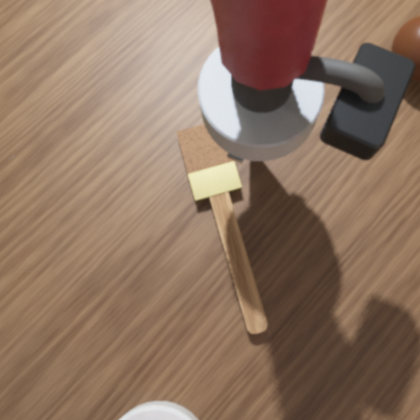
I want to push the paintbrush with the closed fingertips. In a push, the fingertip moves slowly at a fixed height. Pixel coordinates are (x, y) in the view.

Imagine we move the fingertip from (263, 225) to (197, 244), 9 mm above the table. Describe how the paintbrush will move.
It slides, and turns clockwise by about 30° (seen from above).
